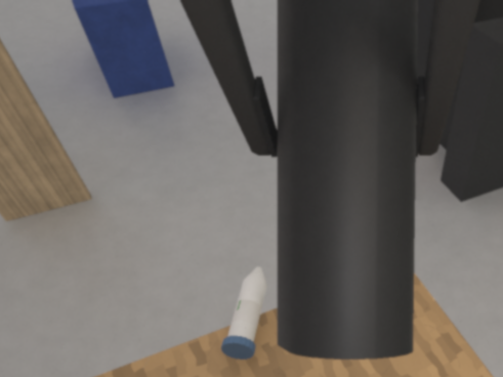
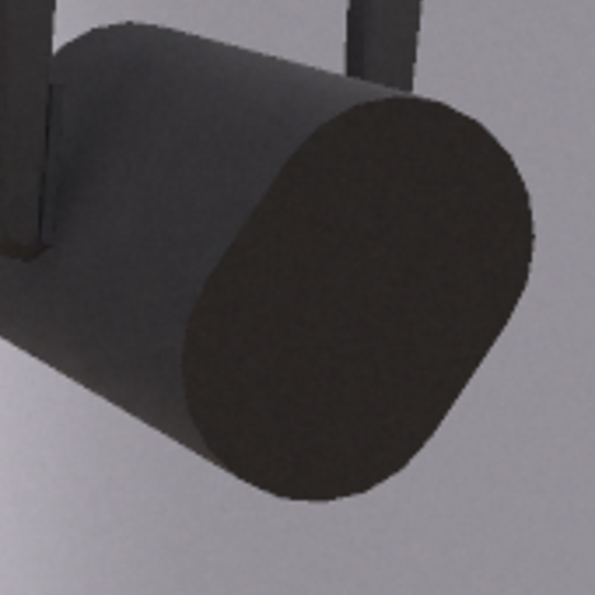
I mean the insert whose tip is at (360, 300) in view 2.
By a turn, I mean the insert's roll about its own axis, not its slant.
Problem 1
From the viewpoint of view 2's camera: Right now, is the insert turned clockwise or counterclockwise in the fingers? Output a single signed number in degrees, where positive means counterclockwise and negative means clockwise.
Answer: -23
